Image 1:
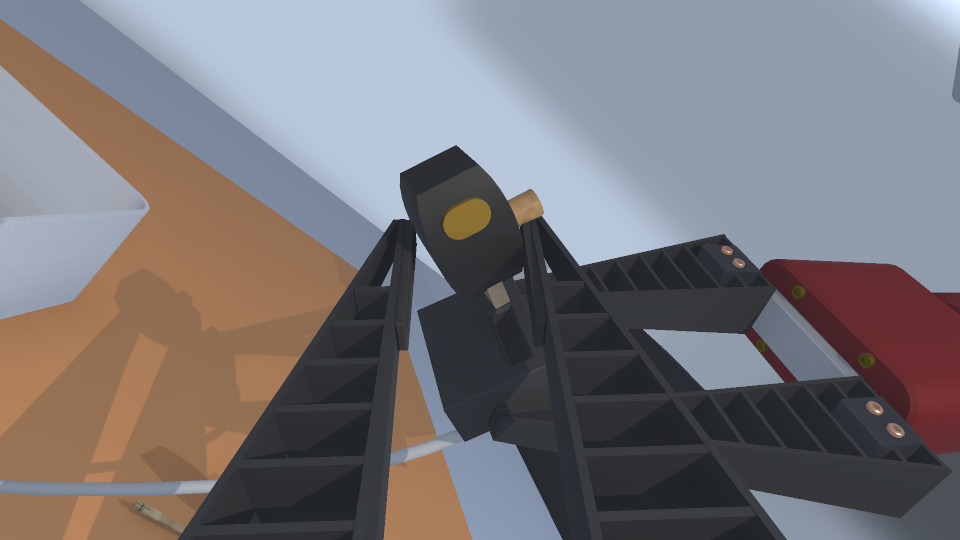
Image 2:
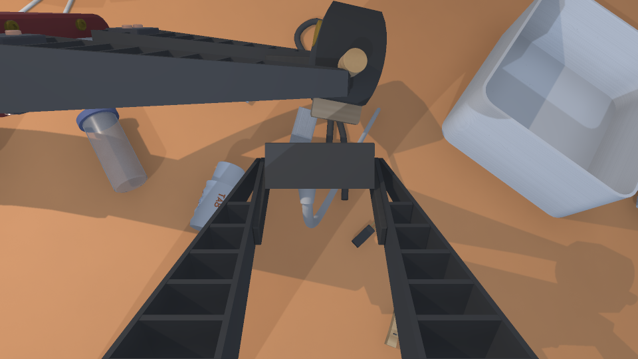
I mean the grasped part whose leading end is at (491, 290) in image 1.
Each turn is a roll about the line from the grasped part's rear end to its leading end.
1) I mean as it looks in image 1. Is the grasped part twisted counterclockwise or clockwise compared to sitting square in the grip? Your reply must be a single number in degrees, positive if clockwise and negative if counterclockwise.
-19

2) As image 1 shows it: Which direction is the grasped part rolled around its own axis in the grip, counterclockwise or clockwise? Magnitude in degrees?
19° counterclockwise
